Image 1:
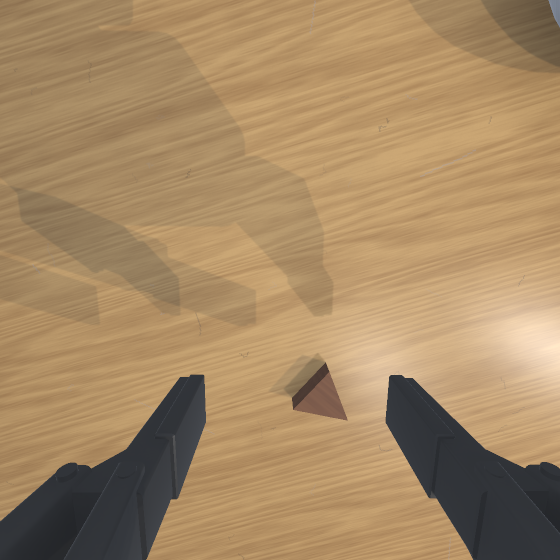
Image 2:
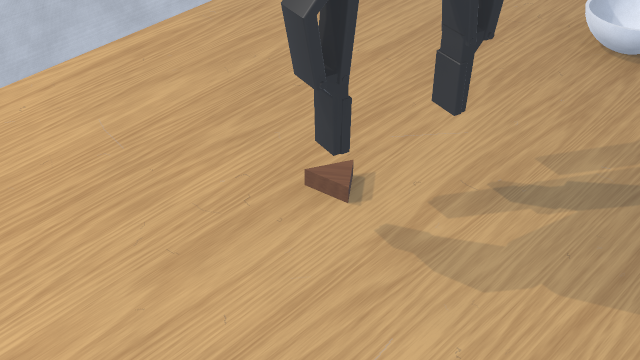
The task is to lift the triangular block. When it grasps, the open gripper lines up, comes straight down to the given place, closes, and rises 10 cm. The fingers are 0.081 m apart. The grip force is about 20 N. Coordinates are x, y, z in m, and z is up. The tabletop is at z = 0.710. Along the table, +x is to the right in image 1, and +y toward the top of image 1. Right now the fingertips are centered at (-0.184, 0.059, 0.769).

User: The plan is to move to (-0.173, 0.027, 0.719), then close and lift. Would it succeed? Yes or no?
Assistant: Yes

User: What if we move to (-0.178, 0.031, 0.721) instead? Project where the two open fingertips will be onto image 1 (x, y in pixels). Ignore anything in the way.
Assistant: (235, 395) and (364, 395)
